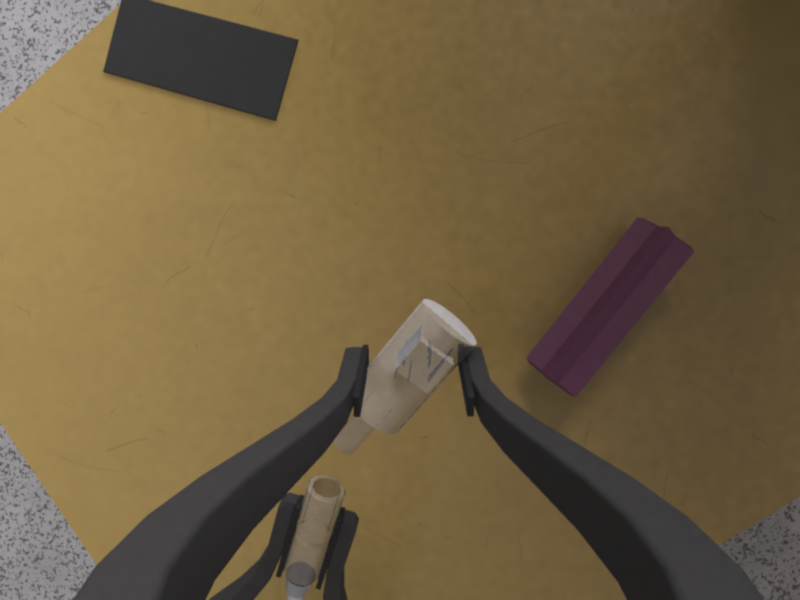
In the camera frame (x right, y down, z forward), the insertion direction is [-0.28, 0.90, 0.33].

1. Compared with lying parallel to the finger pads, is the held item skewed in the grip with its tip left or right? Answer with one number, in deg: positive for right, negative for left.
-38
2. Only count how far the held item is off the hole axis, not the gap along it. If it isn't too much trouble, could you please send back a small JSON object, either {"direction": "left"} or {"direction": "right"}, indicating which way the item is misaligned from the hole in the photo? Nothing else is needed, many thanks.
{"direction": "right"}
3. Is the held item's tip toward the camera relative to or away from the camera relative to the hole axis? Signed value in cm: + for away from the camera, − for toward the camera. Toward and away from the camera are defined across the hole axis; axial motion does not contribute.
0.08
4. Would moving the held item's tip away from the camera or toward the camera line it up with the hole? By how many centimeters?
0.08 cm toward
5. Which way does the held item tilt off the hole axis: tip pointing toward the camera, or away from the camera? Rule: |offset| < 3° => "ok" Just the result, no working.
ok
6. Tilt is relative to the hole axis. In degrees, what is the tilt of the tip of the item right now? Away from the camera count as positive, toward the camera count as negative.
-2°
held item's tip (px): [343, 445]
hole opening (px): [326, 487]
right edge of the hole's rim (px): [340, 491]
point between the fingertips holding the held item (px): [413, 353]
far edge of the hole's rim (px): [329, 478]
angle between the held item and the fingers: 91°
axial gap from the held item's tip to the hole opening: 1.37 cm
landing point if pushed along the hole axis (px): [331, 486]
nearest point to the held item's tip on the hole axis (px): [339, 445]
